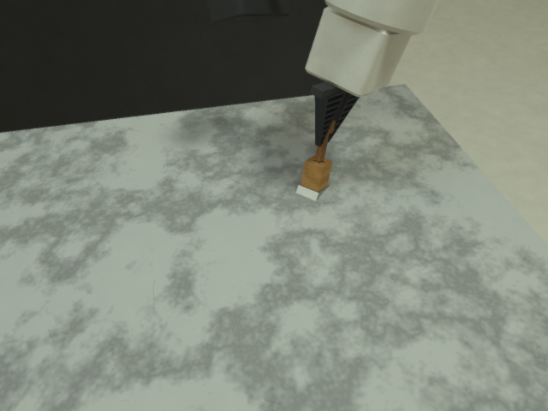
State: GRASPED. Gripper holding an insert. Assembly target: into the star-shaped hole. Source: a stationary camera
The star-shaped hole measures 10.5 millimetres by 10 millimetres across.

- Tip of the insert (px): x=318, y=160
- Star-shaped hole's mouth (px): x=318, y=160
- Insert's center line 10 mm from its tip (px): x=320, y=149
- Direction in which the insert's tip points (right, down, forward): [-0.11, 0.85, 0.51]
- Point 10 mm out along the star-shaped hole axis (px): x=320, y=150
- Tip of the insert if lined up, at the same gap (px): x=318, y=160
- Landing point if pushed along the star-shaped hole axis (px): x=318, y=160
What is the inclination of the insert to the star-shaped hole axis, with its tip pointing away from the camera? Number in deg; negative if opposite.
0
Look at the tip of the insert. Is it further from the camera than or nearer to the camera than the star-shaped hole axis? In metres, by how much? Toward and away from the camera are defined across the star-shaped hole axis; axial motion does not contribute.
Hard to tell from this view: somewhere between 0.006 m nearer and 0.004 m further. A closer look or another angle would help.
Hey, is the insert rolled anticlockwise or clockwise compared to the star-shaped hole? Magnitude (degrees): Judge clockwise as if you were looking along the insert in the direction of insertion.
Unclear from this view: somewhere between 7° clockwise and 42° anticlockwise. A closer look or another angle would help.
